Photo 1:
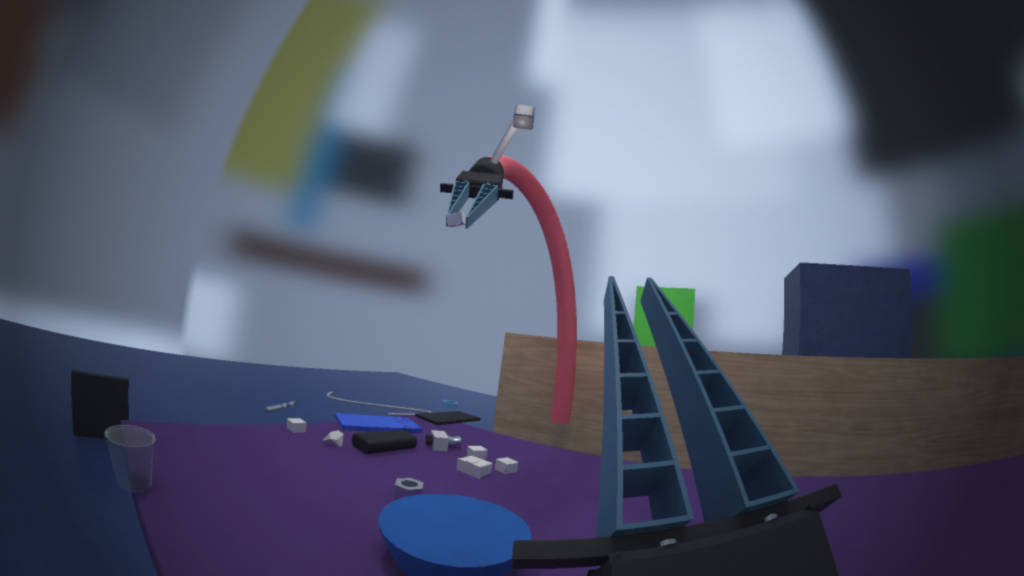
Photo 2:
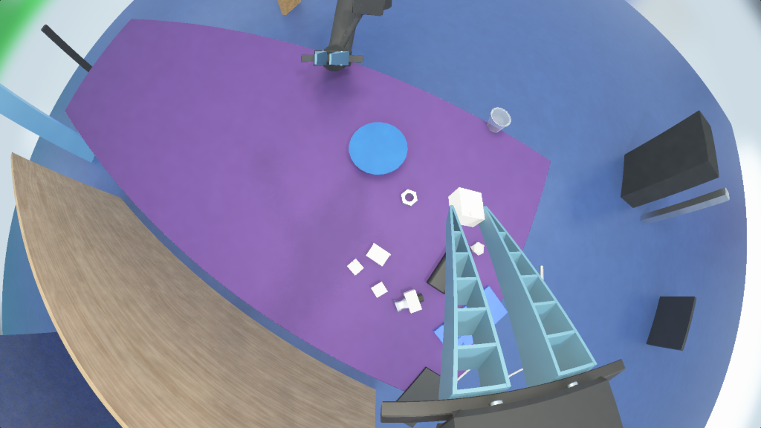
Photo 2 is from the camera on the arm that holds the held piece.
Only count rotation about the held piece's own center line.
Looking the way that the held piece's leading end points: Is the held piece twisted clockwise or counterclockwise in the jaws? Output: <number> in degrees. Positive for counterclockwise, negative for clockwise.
-18
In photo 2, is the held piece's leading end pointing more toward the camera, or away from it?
Away
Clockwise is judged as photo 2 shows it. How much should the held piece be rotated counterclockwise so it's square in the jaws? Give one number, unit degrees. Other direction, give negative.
18
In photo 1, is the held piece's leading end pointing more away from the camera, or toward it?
Toward
